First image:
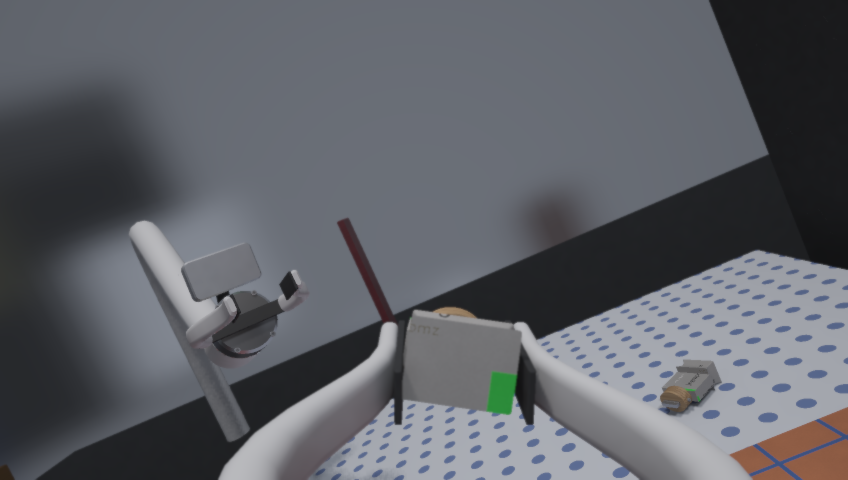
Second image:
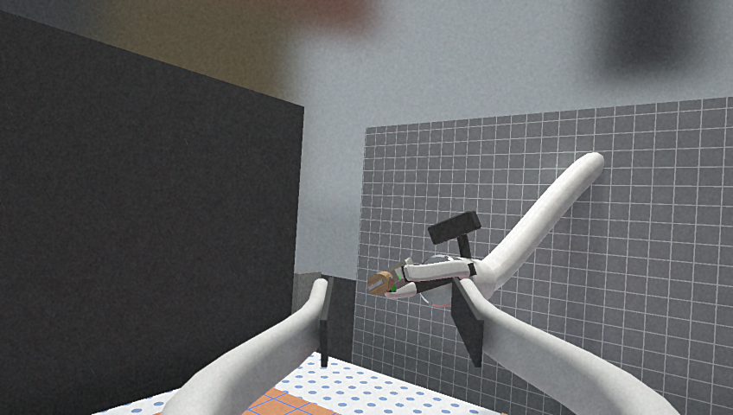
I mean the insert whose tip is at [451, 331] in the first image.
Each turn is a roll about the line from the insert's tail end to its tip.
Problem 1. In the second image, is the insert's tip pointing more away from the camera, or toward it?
Toward
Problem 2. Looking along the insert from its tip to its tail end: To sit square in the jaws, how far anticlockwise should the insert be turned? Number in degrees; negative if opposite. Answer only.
-8
